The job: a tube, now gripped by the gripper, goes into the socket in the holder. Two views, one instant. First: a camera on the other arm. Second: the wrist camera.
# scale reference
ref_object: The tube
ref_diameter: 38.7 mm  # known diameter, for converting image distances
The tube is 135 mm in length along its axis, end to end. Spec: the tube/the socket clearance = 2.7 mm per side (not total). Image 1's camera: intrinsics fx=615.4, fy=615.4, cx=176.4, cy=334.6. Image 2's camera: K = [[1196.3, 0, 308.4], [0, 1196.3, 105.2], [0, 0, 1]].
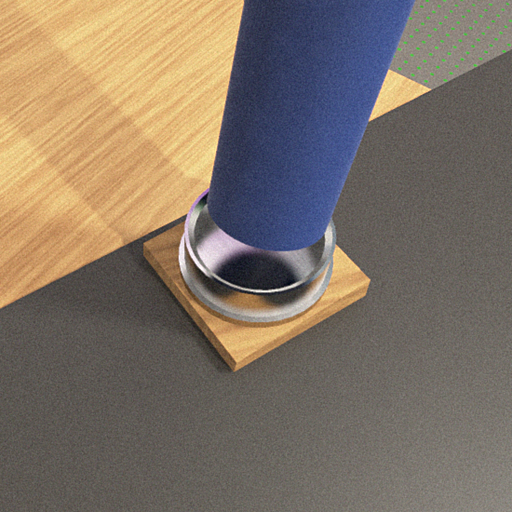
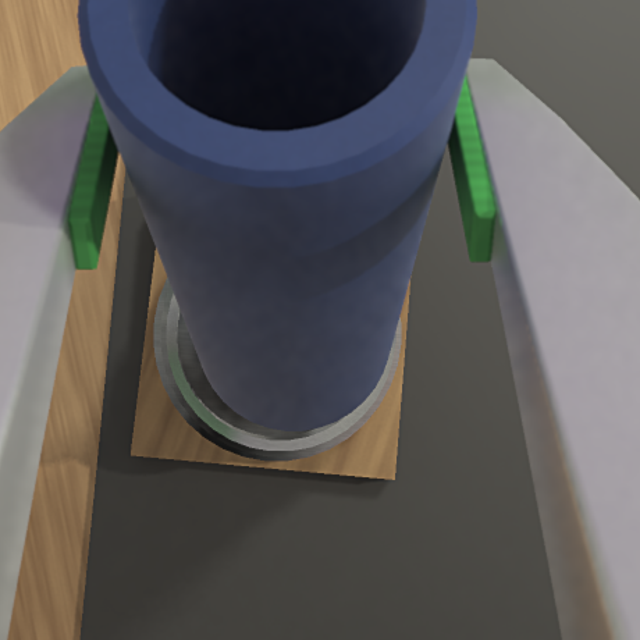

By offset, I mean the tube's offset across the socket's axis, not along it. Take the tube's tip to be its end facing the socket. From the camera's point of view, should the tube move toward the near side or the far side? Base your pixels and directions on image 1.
Toward the far side.

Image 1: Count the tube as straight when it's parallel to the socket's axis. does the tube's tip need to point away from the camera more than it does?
yes

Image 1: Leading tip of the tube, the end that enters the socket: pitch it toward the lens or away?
Away

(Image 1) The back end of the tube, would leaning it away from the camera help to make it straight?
No

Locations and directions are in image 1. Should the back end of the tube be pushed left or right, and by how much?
Left, 5°

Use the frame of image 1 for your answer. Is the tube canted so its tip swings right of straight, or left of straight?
Left

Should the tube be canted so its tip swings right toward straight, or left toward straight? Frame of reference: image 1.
Right

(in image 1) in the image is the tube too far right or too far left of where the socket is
too far right
